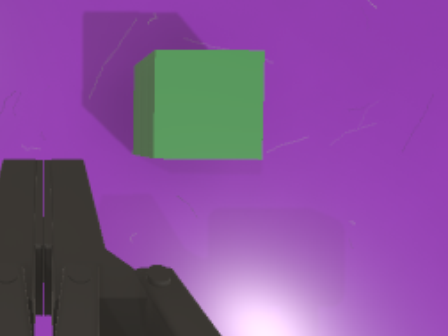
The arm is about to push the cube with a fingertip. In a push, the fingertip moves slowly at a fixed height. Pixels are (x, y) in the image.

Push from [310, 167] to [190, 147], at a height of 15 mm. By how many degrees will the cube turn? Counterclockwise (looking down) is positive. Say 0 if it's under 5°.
-38
